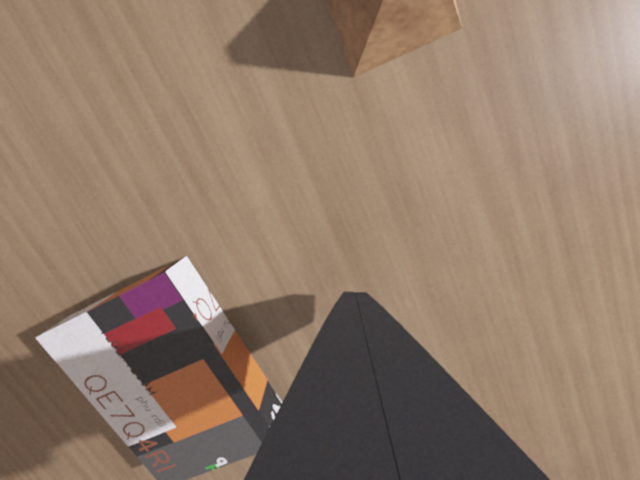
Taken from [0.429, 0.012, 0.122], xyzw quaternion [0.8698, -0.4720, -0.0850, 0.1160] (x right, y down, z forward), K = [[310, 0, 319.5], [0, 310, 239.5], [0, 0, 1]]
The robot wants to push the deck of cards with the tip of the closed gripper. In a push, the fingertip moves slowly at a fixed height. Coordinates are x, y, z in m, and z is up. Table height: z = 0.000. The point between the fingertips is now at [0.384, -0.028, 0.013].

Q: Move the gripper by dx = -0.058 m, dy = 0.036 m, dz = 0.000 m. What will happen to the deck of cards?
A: It slides along with almost no turn.

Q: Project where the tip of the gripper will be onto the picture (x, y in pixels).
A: [207, 366]

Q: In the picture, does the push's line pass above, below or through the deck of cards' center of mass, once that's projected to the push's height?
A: Through it

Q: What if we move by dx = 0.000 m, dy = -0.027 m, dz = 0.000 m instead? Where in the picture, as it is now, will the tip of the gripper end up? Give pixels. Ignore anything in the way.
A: [409, 339]

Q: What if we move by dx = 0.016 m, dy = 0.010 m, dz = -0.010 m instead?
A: [354, 251]

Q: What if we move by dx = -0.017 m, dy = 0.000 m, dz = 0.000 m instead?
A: [330, 337]
